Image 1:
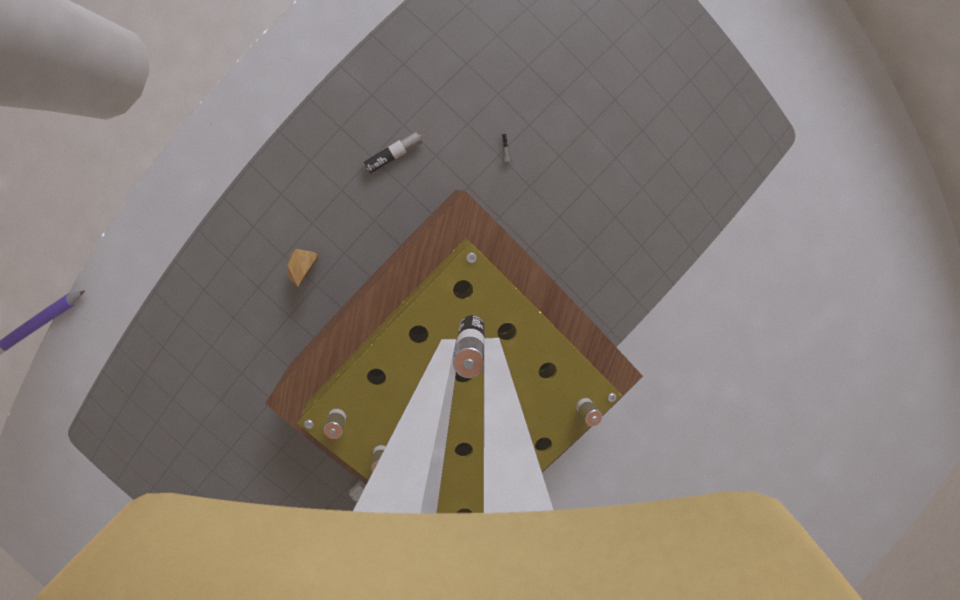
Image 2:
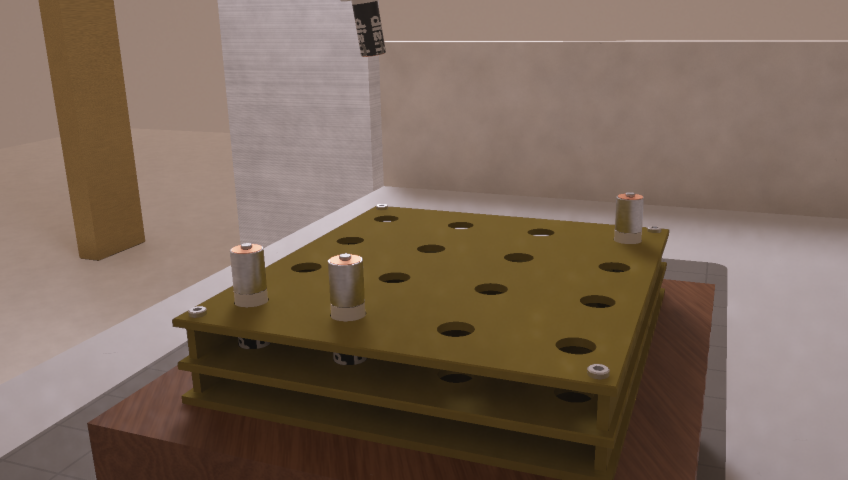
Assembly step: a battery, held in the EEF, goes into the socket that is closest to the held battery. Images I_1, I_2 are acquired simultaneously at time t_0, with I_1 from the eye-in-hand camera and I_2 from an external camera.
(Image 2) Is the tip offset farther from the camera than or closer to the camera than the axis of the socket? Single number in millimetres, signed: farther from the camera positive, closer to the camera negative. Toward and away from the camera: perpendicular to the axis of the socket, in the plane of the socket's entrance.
-1.9
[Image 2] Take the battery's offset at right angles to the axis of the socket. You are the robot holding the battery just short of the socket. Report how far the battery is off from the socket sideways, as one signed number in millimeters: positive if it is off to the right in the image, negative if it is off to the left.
-2.8 mm
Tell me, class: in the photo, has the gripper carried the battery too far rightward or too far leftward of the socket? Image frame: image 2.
It has carried it too far leftward.
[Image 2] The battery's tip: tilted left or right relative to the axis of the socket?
right
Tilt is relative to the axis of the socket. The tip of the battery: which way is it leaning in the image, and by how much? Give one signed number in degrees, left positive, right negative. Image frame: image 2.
-8°
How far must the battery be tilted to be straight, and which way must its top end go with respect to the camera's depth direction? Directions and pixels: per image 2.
2 degrees, top end away from the camera
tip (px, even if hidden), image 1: (472, 327)
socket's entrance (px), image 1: (463, 290)
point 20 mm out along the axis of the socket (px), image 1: (467, 298)
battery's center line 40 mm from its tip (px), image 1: (469, 359)
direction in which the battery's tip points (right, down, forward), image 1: [0.01, -0.20, 0.98]
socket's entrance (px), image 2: (386, 218)
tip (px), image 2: (373, 54)
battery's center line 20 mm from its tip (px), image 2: (365, 5)
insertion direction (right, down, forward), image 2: [0.02, 0.96, 0.29]
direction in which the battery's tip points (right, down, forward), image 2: [0.15, 0.93, 0.34]
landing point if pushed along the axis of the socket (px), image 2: (380, 220)
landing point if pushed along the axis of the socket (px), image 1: (457, 291)
